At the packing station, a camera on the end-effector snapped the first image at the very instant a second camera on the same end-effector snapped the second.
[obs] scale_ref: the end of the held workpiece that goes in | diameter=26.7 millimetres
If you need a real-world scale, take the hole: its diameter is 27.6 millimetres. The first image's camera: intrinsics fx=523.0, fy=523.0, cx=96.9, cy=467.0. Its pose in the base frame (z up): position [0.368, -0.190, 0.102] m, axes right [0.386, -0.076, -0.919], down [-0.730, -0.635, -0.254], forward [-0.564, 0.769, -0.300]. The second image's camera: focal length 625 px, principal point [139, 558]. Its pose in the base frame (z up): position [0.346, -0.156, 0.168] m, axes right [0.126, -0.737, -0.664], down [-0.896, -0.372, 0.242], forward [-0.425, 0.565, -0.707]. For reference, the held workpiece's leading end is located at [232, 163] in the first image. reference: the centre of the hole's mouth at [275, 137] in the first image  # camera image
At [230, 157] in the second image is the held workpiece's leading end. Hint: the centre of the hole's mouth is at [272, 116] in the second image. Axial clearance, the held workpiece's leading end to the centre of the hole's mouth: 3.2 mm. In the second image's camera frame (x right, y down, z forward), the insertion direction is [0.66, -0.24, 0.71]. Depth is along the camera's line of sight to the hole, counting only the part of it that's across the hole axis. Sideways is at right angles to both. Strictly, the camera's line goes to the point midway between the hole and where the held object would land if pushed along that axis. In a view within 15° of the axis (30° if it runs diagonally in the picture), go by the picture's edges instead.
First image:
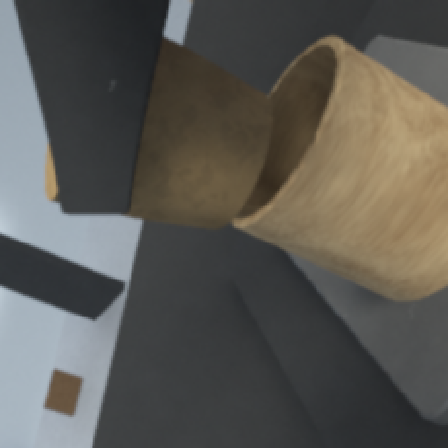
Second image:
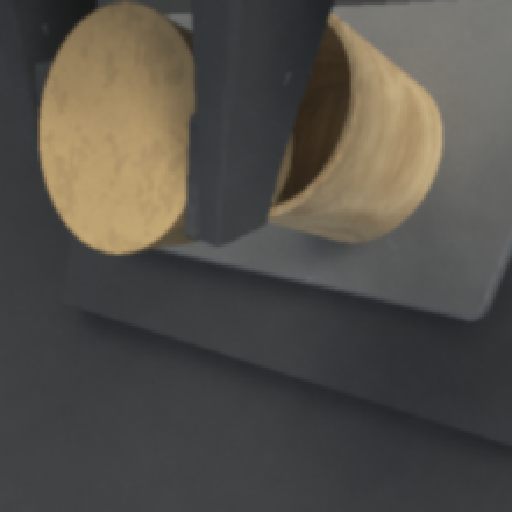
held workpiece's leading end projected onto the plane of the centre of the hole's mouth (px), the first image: [246, 171]
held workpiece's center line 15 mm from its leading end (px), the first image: [160, 140]
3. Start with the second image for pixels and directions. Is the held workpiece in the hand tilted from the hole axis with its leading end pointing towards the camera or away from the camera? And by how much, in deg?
away, 8 deg
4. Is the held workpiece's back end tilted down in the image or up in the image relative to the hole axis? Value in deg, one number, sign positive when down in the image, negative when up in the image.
+4
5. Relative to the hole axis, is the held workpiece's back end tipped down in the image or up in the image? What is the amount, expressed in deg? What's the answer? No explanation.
down, 4 deg
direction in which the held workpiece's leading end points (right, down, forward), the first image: [0.94, 0.10, 0.32]
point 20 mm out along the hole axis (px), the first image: [175, 83]
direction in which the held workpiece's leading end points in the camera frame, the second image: [0.58, -0.38, 0.72]
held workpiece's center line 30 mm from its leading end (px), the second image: [126, 140]
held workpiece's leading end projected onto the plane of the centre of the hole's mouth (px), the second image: [240, 161]
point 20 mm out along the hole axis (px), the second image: [202, 81]
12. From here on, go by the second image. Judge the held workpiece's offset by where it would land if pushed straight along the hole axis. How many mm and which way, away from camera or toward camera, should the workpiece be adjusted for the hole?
3.0 mm toward the camera.
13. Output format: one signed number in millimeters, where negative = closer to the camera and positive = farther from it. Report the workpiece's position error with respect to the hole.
3.0
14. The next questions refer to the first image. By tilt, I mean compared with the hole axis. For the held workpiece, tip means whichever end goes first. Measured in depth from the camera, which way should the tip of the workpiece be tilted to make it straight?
Toward the camera
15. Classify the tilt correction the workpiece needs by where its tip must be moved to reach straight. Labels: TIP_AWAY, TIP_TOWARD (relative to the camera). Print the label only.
TIP_TOWARD
